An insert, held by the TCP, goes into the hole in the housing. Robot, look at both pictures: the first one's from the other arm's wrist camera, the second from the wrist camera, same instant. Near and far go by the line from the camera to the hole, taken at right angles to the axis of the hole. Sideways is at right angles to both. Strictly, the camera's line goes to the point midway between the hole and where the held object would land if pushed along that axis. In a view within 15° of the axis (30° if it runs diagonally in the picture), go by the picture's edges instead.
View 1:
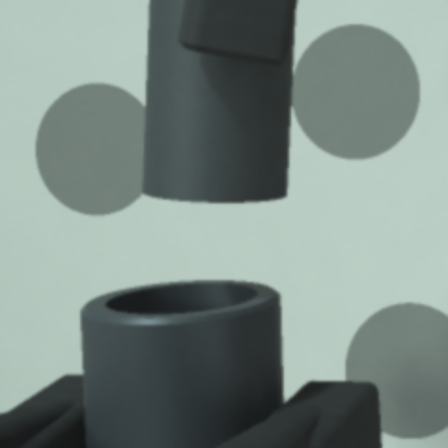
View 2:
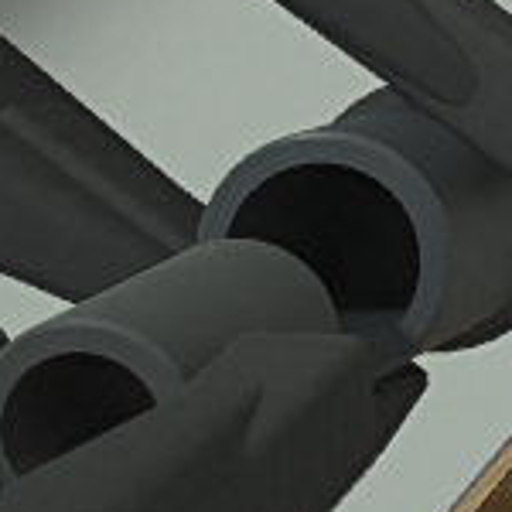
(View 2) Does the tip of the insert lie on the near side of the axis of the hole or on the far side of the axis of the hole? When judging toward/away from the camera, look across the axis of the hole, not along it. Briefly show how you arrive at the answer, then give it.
View 2: leading end at [239, 337], hole at [321, 261]
View 1: leading end at [216, 193], hole at [183, 298]
Let g be the gap along the axis, d the offset away from view 2's camera, and s the offset downward in view 2
s ≈ 2.1 mm
In view 2 it looks 5.3 mm out along the axis: 0.41 g + 0.91 d - 0.02 s = 5.3
In view 1 it looks 8.6 mm out along the axis: 0.98 g - 0.18 d + 0.11 s = 8.6
Solving: g = 8.9 mm, d = 1.9 mm
So: Far side
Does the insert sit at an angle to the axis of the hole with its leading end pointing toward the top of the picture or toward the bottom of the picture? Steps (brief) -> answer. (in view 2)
Leading end at [239, 337]
10 mm back along its center line: [151, 390]
If it were straight, that would be at [151, 376]
The difference has a component of 12.4 px toward the bottom of the picture
At about 19.86 px/mm, that's 12.4 / 19.86 = 0.6 mm
Its rear end leans asin(0.6 / 10) = 3° that way, so its leading end points toward the top of the picture
So: Up
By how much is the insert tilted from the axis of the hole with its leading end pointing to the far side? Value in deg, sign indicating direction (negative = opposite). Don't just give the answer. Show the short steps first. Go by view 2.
Leading end at [239, 337]
10 mm back along its center line: [151, 390]
If it were straight, that would be at [151, 376]
The difference has a component of 6.1 px to the far side
At about 19.67 px/mm, that's 6.1 / 19.67 = 0.3 mm
Its rear end leans asin(0.3 / 10) = 2° that way, so its leading end points to the near side
So: -2
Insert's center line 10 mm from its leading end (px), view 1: [221, 75]
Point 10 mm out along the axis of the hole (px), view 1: [178, 181]
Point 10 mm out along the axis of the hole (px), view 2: [246, 292]
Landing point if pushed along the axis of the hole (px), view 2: [307, 307]
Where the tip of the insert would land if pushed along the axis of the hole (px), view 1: [220, 296]
